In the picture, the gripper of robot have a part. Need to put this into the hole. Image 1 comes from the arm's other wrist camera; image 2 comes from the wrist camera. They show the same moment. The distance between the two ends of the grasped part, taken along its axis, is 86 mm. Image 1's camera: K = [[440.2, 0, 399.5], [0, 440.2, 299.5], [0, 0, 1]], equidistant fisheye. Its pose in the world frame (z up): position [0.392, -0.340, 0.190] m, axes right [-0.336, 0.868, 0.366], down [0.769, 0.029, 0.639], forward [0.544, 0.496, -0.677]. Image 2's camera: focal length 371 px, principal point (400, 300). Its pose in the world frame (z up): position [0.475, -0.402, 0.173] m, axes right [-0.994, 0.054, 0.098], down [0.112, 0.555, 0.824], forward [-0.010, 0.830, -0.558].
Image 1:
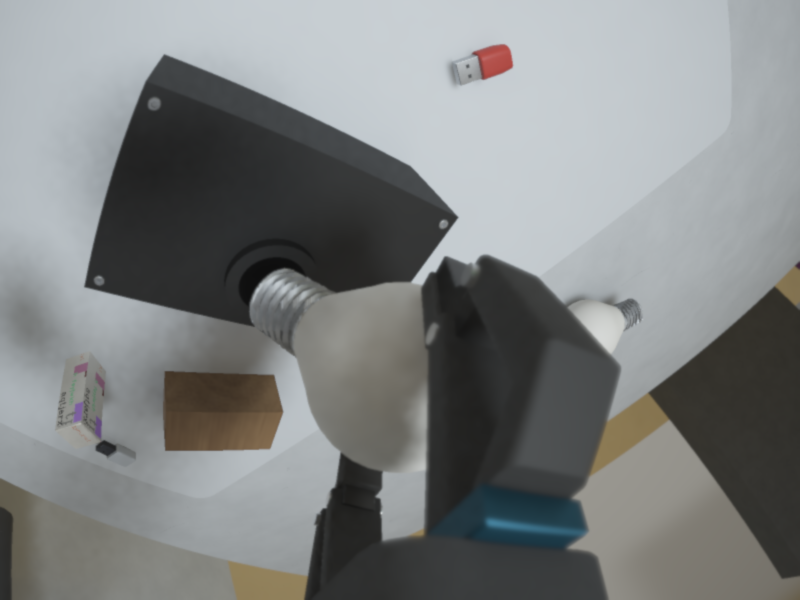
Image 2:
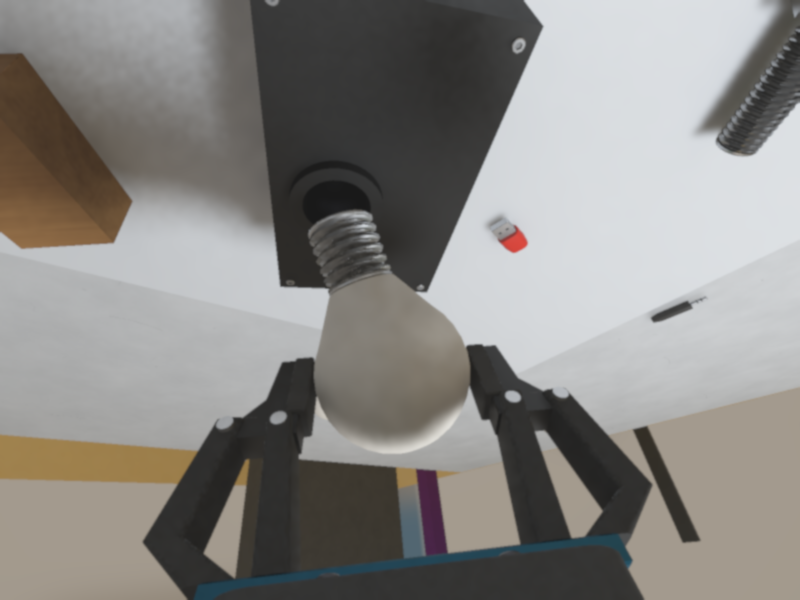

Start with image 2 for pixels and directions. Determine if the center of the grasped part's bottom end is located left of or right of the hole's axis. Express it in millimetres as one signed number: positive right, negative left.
0.9
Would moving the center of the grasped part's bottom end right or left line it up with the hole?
left
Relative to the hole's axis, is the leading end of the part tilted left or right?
left
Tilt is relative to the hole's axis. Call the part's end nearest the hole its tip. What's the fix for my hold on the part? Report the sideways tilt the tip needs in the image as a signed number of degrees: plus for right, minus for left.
18°
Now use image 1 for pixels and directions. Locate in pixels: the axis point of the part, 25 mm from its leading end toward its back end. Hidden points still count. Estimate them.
(321, 329)
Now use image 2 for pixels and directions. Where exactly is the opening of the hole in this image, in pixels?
(337, 208)
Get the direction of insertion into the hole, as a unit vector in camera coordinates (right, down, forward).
[-0.10, -0.82, 0.56]
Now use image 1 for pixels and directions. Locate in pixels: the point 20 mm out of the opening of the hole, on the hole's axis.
(281, 321)
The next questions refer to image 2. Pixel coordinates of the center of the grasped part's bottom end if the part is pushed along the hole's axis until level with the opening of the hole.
(339, 207)
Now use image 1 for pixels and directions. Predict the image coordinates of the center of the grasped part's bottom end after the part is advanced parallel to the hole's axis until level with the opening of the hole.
(272, 283)
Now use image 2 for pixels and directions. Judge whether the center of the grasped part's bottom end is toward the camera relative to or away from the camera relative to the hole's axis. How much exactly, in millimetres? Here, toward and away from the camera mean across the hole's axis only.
0.5 mm toward
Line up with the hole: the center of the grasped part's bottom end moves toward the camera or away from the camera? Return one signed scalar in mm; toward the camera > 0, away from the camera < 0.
-0.5
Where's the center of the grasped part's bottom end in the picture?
(339, 225)
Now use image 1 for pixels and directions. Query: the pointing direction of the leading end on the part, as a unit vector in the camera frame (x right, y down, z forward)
[-0.77, -0.38, 0.51]
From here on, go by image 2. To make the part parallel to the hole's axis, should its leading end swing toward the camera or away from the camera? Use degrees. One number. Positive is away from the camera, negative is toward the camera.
24
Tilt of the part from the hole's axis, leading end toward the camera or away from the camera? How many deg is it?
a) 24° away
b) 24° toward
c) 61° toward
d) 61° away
b
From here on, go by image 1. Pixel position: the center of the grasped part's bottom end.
(276, 300)
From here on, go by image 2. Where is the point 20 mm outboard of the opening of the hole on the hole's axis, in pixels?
(337, 245)
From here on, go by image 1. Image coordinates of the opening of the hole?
(272, 285)
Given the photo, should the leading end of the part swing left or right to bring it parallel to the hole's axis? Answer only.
right
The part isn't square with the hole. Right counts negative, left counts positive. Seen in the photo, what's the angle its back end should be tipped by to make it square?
29°
